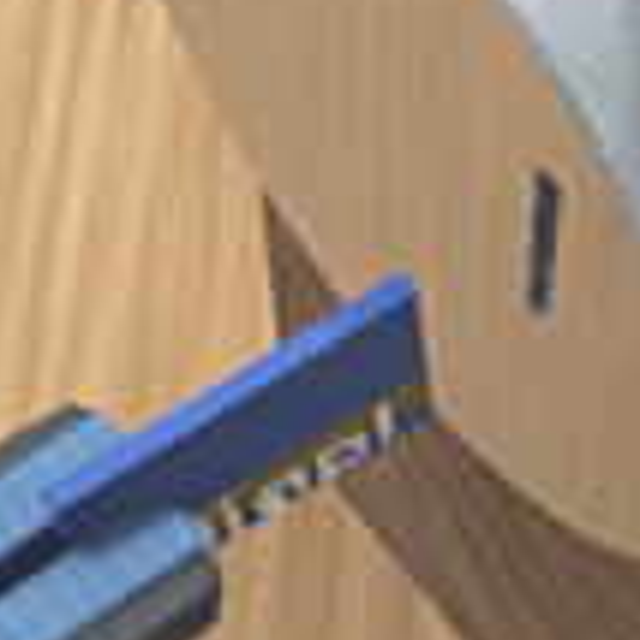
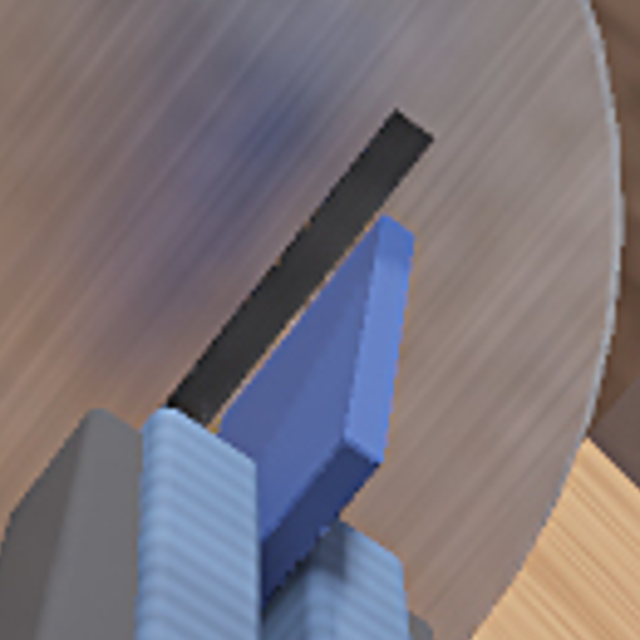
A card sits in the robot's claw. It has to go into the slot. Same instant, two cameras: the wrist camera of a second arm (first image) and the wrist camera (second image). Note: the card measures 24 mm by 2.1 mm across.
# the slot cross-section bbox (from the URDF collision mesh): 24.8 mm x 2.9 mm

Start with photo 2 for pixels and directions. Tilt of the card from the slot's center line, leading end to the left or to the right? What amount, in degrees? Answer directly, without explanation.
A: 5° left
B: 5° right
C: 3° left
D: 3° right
B

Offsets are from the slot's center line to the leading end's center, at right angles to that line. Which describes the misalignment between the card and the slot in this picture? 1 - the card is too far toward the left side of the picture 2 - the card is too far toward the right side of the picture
1

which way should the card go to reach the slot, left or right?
right

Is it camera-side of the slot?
No.

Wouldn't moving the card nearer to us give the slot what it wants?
Yes
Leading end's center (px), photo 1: (420, 345)
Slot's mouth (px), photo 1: (542, 251)
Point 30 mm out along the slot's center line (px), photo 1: (235, 460)
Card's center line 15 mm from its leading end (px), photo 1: (259, 443)
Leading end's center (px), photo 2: (267, 389)
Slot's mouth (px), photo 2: (284, 290)
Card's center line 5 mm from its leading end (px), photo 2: (258, 423)
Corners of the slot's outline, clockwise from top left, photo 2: (395, 108), (436, 138), (177, 463), (137, 436)
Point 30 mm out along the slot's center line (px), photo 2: (291, 490)
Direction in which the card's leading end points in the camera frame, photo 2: [0.09, -0.37, 0.92]
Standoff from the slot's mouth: 12.2 mm
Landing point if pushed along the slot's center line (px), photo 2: (265, 314)
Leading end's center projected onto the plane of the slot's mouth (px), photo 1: (542, 262)
